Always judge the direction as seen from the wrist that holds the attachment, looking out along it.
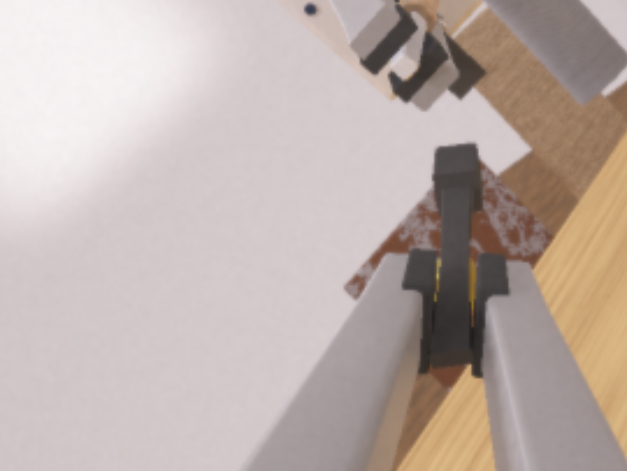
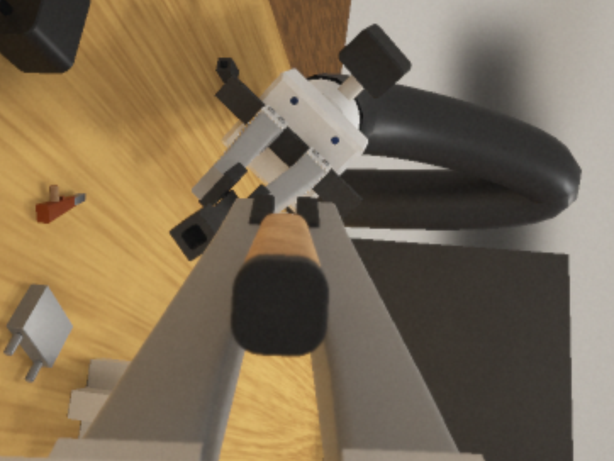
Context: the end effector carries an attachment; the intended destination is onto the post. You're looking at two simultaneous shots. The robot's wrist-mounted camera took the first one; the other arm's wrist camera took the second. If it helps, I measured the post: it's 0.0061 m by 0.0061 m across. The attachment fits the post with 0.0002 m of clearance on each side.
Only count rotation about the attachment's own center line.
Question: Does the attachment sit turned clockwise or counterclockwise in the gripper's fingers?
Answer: counterclockwise
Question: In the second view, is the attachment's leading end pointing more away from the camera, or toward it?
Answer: toward
